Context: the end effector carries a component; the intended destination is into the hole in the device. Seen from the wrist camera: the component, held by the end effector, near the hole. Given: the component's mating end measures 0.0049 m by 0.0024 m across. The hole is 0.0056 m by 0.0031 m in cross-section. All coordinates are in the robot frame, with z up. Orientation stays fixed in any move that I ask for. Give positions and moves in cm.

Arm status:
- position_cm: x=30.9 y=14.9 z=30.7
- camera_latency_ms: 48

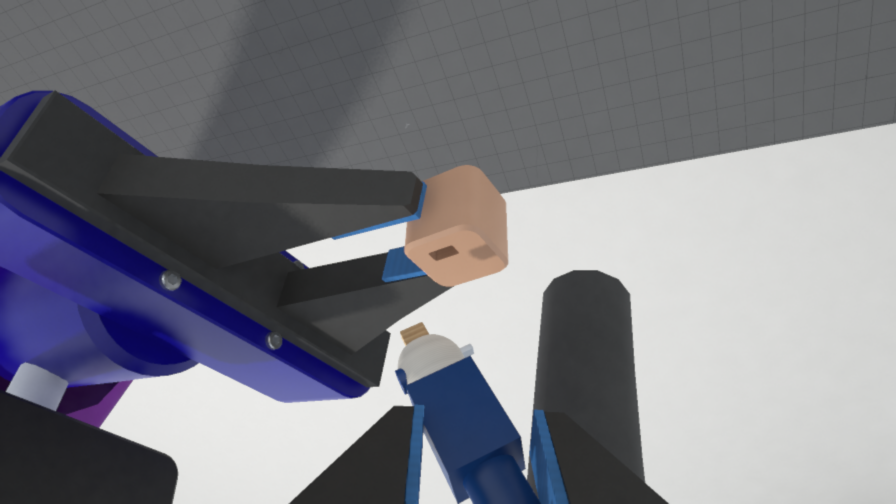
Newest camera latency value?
48 ms
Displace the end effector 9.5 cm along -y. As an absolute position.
x=30.9 y=5.4 z=30.7
